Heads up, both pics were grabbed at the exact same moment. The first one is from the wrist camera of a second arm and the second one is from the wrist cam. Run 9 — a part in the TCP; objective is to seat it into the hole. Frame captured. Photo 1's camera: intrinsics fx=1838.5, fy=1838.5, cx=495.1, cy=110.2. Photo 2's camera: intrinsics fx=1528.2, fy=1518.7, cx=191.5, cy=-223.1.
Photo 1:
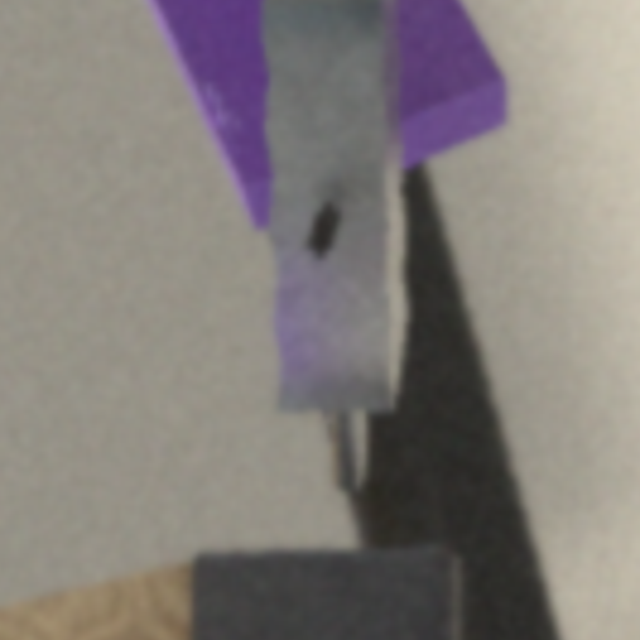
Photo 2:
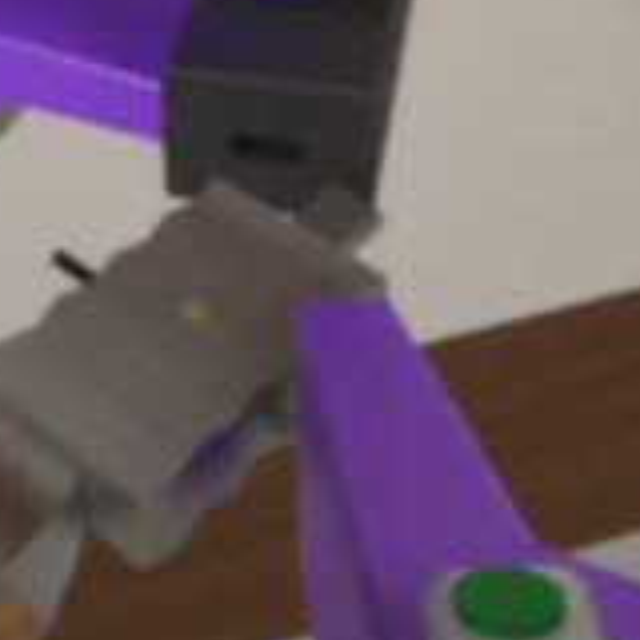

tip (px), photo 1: (349, 471)
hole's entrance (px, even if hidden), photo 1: (335, 552)
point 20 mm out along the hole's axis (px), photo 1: (337, 218)
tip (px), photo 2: (356, 205)
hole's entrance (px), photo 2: (266, 149)
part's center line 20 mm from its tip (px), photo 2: (190, 350)
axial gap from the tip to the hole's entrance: 0.0052 m
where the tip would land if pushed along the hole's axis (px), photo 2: (364, 164)
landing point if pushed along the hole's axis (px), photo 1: (349, 555)
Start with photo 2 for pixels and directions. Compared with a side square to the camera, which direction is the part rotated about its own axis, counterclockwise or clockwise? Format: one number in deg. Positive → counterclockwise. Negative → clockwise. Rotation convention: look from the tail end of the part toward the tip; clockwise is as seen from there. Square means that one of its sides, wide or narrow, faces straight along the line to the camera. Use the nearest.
33
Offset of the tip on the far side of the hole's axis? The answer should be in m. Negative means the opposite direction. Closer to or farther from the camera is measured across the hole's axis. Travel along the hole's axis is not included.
-0.0013
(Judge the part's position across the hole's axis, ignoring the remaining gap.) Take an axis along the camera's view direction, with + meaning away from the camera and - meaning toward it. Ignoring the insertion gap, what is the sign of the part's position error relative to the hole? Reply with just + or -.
-
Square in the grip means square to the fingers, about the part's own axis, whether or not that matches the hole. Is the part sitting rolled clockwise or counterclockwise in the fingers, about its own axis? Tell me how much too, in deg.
0°
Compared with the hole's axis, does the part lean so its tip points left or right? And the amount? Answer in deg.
28° right
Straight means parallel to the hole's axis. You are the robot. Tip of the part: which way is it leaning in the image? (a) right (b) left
a
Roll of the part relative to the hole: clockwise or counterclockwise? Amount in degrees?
0°
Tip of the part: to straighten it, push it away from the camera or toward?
Away
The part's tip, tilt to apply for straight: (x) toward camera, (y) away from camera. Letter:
y
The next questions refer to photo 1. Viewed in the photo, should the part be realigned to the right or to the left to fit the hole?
Left
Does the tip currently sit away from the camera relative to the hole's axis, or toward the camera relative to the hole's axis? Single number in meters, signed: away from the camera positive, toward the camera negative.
0.0083
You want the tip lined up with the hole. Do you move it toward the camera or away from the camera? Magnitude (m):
0.0083 m toward
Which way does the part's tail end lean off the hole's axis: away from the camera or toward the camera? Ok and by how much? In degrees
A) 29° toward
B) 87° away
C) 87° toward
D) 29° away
A
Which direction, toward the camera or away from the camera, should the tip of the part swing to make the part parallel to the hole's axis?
toward
